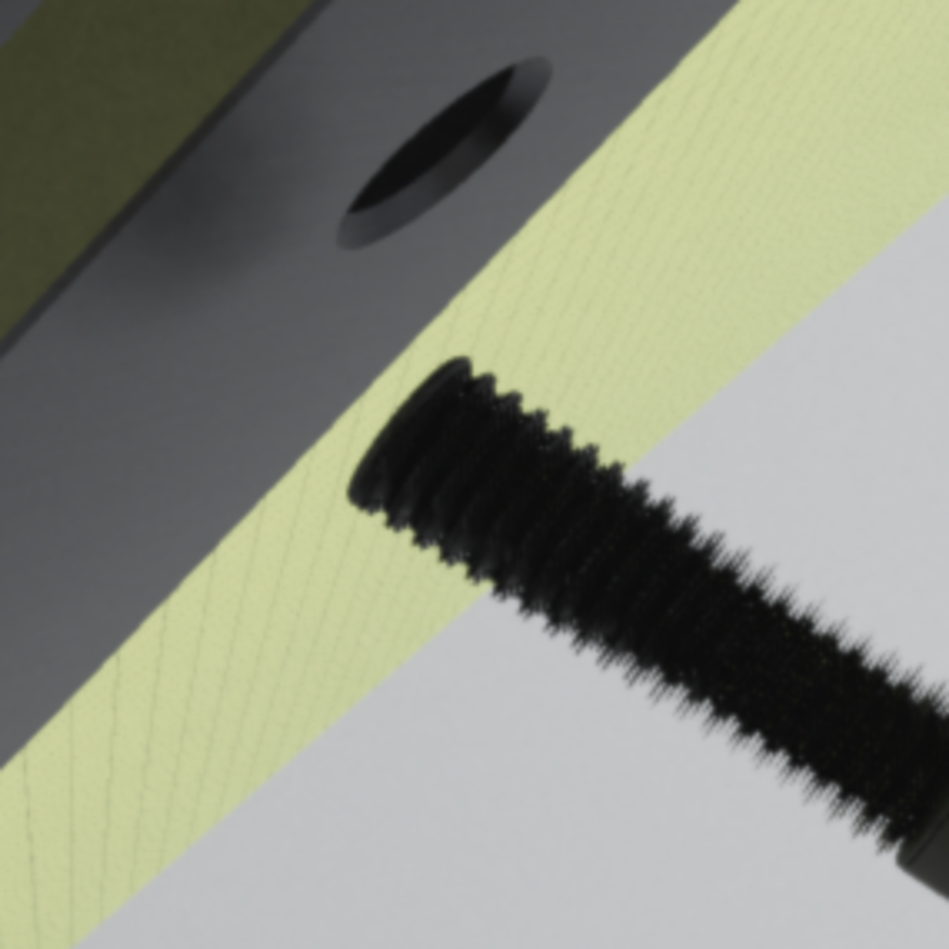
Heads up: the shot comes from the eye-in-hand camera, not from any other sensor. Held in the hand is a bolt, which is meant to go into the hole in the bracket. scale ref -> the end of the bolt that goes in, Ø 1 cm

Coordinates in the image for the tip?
(404, 426)

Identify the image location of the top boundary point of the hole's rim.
(532, 79)

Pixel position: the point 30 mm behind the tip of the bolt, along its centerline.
(882, 747)

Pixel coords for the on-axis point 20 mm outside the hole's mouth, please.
(737, 436)

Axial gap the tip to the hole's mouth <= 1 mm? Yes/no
no

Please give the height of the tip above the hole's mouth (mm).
7.3 mm

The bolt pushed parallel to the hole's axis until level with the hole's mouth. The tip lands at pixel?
(299, 326)

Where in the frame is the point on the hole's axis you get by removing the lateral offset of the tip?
(554, 258)

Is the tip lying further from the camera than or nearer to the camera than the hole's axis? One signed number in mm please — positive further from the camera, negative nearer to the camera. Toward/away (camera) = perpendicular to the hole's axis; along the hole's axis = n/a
7.1

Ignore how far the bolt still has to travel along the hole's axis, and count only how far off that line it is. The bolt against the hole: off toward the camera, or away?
away

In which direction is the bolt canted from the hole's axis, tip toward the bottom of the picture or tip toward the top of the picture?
down

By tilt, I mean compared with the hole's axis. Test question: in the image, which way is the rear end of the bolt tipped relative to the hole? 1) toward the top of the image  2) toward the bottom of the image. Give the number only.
1

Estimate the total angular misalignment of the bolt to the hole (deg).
10°
